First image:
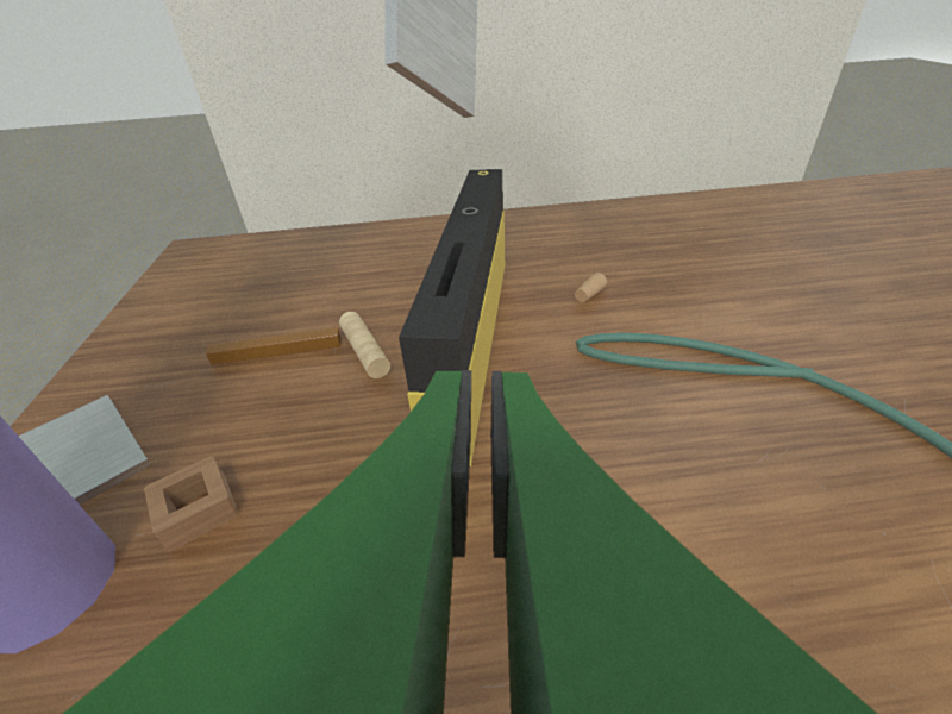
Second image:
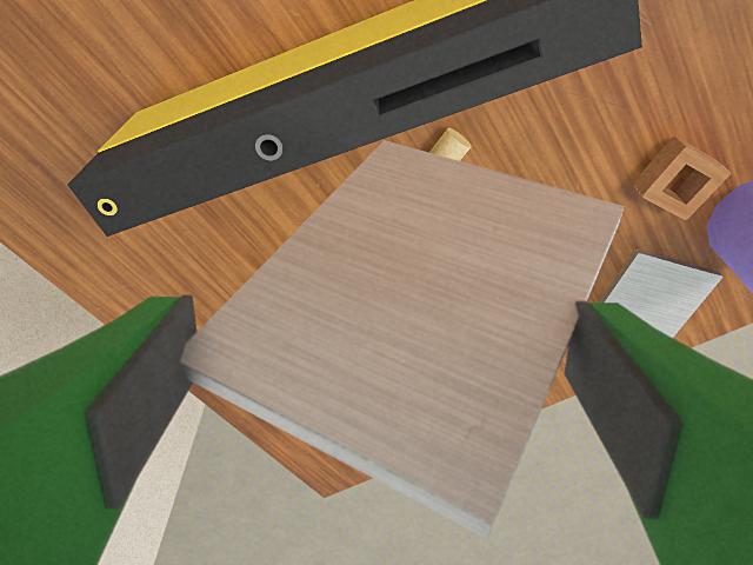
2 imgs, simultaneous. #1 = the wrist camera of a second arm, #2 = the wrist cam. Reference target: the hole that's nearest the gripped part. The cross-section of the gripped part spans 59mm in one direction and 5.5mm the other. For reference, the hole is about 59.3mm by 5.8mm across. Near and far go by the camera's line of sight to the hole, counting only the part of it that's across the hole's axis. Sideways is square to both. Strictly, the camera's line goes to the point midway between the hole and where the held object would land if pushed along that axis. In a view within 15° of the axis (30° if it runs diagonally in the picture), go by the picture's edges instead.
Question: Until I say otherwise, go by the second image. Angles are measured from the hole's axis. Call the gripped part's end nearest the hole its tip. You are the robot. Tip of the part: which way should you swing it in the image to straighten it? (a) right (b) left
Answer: b
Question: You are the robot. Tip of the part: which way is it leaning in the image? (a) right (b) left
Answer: a
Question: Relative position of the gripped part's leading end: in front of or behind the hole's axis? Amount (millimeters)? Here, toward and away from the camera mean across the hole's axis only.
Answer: In front, 0.1 mm
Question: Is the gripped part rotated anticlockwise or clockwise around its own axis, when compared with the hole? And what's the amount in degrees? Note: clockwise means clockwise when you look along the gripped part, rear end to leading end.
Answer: Clockwise, 21 degrees
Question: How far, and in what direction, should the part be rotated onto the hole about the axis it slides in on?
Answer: 21 degrees counterclockwise
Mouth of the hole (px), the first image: (450, 265)
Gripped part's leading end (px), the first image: (435, 93)
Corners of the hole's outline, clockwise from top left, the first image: (454, 240), (464, 240), (446, 295), (434, 295)
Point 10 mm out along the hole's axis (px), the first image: (449, 248)
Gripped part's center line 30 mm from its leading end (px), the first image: (436, 16)
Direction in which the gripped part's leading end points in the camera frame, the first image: [-0.03, 0.99, 0.12]
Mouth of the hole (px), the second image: (455, 79)
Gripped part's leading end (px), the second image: (493, 179)
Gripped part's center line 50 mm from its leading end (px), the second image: (392, 325)
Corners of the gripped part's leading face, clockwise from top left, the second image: (384, 139), (624, 206), (618, 225), (385, 158)
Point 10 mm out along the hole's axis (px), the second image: (458, 88)
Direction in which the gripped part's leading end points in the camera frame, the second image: [0.49, -0.65, 0.58]
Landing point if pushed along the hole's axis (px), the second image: (455, 79)
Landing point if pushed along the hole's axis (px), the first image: (451, 265)
